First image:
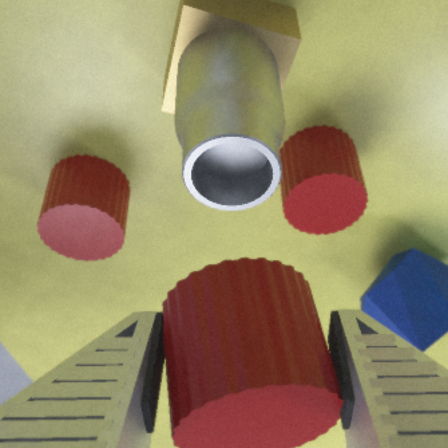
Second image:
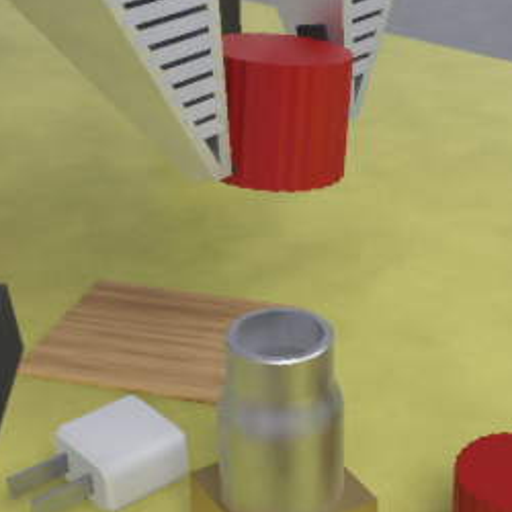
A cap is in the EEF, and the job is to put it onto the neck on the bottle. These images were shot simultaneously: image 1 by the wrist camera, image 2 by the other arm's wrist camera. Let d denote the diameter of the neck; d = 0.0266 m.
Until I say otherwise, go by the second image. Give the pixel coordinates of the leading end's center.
[272, 168]
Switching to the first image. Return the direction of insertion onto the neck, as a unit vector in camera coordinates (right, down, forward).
[-0.06, -0.80, 0.59]
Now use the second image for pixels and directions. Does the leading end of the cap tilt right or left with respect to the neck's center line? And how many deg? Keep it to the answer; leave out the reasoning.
Left, 4 deg
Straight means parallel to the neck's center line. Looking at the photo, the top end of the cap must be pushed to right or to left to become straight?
left
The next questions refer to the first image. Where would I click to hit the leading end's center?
[237, 307]
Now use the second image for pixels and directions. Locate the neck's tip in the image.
[279, 333]
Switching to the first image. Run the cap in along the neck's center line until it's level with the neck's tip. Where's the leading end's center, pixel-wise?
[231, 173]
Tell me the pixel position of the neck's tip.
[232, 176]
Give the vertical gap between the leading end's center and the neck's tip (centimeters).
4.30 cm
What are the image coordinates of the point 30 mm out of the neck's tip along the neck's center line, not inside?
[235, 263]
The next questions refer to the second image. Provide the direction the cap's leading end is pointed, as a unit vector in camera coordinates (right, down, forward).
[-0.10, 0.93, 0.35]
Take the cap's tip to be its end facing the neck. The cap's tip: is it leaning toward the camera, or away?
toward
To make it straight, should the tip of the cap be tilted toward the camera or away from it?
The tip should be tilted 5° away from the camera.
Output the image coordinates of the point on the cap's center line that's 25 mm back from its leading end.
[278, 61]
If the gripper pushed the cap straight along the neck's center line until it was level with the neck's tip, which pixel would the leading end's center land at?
[275, 331]
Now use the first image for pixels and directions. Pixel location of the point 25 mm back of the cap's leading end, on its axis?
[257, 413]
